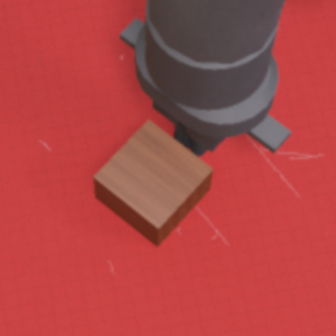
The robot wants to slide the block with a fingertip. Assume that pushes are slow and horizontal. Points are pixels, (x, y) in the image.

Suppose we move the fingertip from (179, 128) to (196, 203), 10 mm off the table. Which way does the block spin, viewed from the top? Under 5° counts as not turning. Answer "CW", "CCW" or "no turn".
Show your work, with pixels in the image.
In the image, it goes mostly down.
The center of mass is at (153, 183). Projected to the push's height, it's at (152, 187).
The push's line passes right of the center of mass.
Pushing down, right of the center of mass, turns it clockwise.
Answer: CW
